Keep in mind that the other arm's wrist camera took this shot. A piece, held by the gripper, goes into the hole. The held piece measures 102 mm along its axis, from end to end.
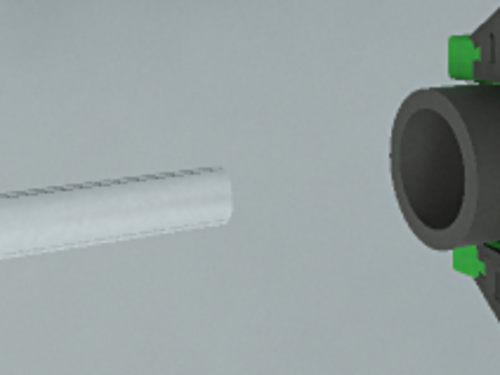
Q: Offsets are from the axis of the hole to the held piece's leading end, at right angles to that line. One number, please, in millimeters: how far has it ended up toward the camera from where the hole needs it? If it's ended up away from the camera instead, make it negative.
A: -2.3 mm
